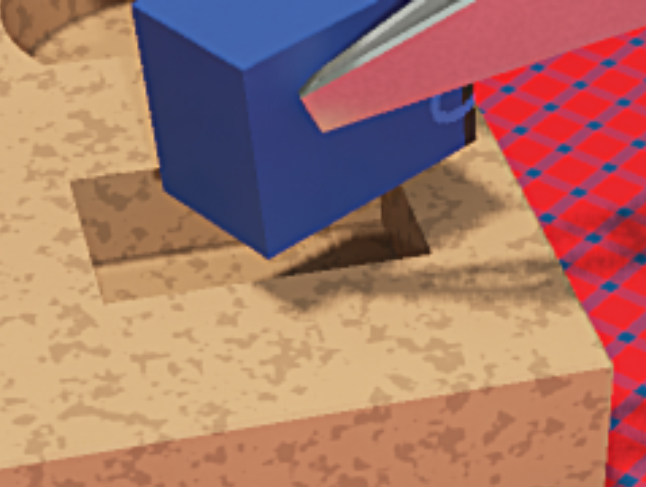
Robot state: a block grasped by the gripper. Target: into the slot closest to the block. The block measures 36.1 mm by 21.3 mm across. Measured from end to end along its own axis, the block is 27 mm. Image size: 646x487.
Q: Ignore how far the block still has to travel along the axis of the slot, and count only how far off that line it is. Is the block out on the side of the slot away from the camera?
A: Yes
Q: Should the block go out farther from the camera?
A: No
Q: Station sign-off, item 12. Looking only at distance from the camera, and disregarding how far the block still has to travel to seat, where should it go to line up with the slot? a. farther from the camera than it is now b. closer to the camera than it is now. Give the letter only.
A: b
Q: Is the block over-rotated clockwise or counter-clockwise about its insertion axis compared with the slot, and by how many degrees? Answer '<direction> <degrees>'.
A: counter-clockwise 28
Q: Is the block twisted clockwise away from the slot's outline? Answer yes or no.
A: No
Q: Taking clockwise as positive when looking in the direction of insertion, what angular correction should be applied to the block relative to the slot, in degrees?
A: 28°
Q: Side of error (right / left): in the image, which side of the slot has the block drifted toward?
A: Right
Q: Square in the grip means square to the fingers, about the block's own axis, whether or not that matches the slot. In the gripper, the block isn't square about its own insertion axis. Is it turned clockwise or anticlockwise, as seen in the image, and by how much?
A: anticlockwise, 28°
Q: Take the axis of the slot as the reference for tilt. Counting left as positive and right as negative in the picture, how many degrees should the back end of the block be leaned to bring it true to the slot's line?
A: -3°
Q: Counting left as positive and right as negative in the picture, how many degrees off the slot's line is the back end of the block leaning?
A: 3°
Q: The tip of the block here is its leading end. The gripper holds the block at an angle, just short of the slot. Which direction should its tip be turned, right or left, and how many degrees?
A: Left, 3 degrees
